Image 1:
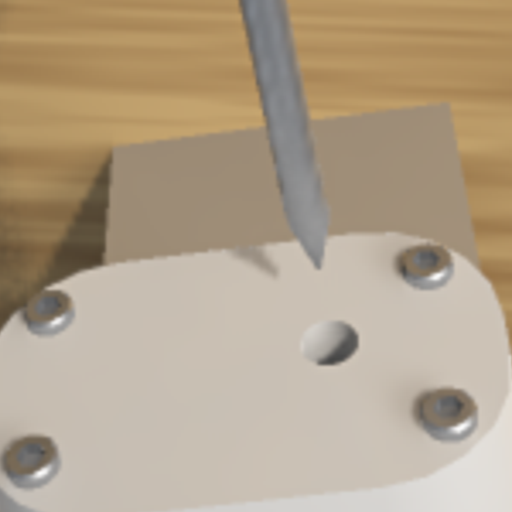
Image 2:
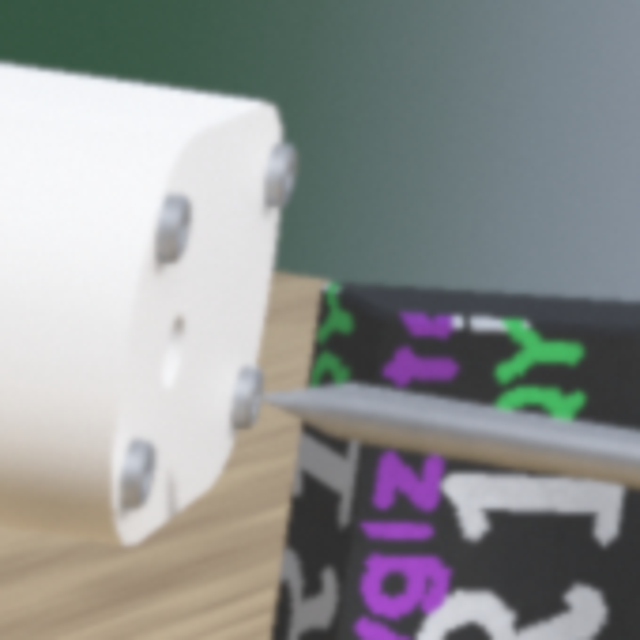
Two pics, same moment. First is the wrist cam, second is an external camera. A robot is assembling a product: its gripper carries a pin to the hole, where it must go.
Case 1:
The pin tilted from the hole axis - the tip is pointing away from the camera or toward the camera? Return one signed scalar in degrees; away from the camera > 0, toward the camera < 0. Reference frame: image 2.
-1
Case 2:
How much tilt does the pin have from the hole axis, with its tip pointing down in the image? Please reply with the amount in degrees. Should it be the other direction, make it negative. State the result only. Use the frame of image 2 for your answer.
-1
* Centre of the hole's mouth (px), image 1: [329, 342]
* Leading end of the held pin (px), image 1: [318, 266]
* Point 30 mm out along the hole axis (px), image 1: [271, 51]
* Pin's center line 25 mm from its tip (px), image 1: [265, 15]
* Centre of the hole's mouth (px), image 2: [174, 350]
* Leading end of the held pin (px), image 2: [264, 397]
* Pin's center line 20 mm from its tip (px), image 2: [570, 448]
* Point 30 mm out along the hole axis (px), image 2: [632, 417]
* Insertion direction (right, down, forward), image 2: [-0.99, -0.14, 0.01]
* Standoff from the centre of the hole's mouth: 6.3 mm
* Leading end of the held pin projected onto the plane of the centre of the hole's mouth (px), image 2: [168, 383]
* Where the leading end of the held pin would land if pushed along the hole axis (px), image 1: [329, 322]
